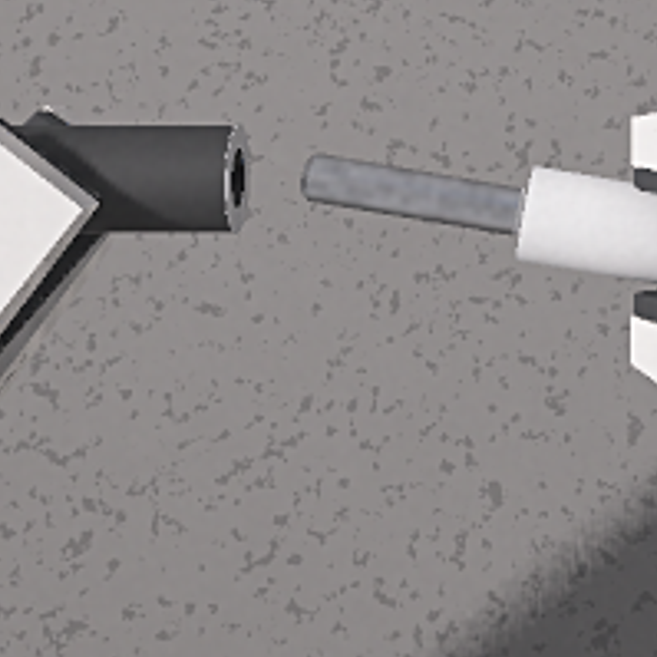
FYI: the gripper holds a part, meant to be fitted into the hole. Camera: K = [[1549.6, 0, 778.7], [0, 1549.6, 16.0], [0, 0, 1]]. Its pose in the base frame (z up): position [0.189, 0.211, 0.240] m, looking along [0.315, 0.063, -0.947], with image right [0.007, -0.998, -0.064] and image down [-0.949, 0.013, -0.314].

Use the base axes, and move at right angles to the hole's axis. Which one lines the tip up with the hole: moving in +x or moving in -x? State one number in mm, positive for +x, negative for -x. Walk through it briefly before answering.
Move down in the image ≈ 0.2 mm, along [-0.98, 0.00, -0.22]
Move away from the camera ≈ -1.7 mm, along [0.21, 0.19, -0.96]
x: 0.2 × -0.98 + -1.7 × 0.21 = -0.6 mm
So: -0.6
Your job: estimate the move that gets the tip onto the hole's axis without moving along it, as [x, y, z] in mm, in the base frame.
[-0.5, -0.3, 1.6]
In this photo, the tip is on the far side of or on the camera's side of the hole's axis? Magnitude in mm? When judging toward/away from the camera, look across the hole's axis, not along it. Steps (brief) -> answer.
Tip at (304, 175), hole at (237, 178)
Gap along the axis ≈ 4.9 mm
Pushed straight in, it lands at (242, 176)
Its miss has a component of 4.7 px away from the camera
Scale that way ≈ 2.73 px/mm
Offset = 4.7 / 2.73 = 1.7 mm
So: far side, 1.7 mm
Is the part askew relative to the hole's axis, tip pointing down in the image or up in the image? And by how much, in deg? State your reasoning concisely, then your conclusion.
Tip at (304, 175)
20 mm back along its center line: (548, 217)
If it were straight, that would be at (553, 173)
The difference has a component of 43.2 px down in the image
At about 12.14 px/mm, that's 43.2 / 12.14 = 3.6 mm
Its back end leans asin(3.6 / 20) = 10° that way, so its tip points up in the image
So: up, 10°
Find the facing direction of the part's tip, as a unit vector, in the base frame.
[0.13, 0.97, 0.23]
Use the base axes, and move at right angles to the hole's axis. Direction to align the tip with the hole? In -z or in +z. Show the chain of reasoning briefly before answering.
Move down in the image ≈ 0.2 mm, along [-0.98, 0.00, -0.22]
Move away from the camera ≈ -1.7 mm, along [0.21, 0.19, -0.96]
z: 0.2 × -0.22 + -1.7 × -0.96 = 1.6 mm
So: +z
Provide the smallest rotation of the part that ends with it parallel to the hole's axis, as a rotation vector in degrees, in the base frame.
[-3, -2, 10]
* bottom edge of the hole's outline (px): (236, 208)
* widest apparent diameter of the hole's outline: 59 px
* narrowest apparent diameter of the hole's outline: 13 px
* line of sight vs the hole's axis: 78°
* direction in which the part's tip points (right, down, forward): [-0.98, -0.18, -0.11]
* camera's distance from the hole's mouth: 13.2 cm
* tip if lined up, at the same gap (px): (300, 177)
